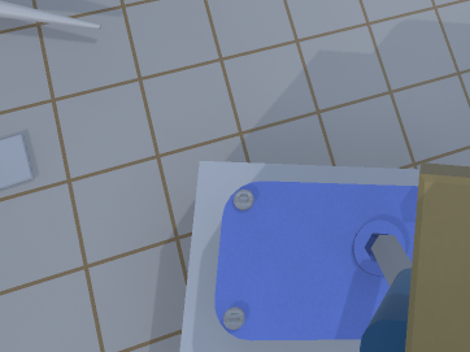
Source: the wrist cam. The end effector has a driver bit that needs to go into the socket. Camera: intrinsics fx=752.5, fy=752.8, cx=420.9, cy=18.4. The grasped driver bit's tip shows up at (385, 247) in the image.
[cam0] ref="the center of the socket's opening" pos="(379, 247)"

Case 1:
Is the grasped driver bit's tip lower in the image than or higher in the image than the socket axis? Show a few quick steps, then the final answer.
Tip at (385, 247), socket at (379, 247)
Gap along the axis ≈ 9.0 mm
Pushed straight in, it lands at (379, 250)
Its miss has a component of 3.0 px down in the image
Scale that way ≈ 3.68 px/mm
Offset = 3.0 / 3.68 = 0.8 mm
Answer: lower
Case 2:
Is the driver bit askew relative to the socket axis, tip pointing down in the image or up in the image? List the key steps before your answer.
Tip at (385, 247)
10 mm back along its center line: (392, 259)
If it were straight, that would be at (392, 244)
The difference has a component of 14.5 px down in the image
At about 4.02 px/mm, that's 14.5 / 4.02 = 3.6 mm
Its tail end leans asin(3.6 / 10) = 21° that way, so its tip points up in the image
Answer: up
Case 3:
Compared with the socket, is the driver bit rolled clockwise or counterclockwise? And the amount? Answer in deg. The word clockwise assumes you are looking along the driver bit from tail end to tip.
0°
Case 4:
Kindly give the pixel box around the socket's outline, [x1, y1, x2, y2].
[365, 233, 394, 261]
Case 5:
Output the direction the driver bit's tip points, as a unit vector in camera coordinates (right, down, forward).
[-0.22, -0.01, 0.98]
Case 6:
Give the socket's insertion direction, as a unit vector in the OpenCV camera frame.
[-0.23, 0.35, 0.91]
